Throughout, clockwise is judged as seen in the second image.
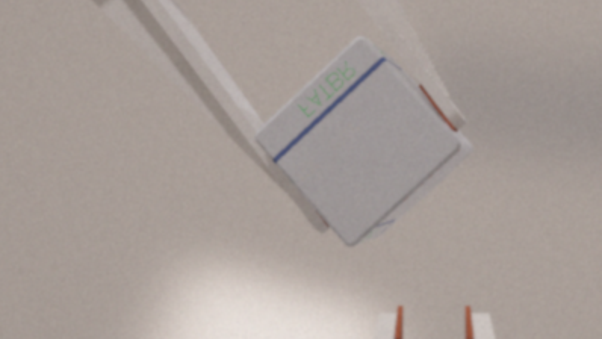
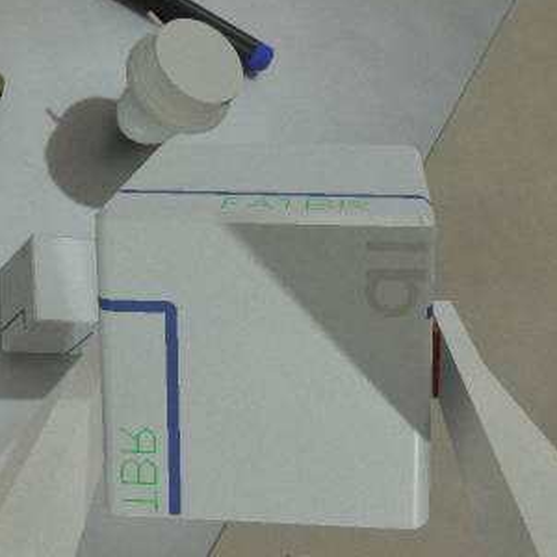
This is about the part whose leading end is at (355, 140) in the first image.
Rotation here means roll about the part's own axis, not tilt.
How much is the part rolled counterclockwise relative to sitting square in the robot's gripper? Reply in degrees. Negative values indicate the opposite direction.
-5

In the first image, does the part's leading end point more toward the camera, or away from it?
toward
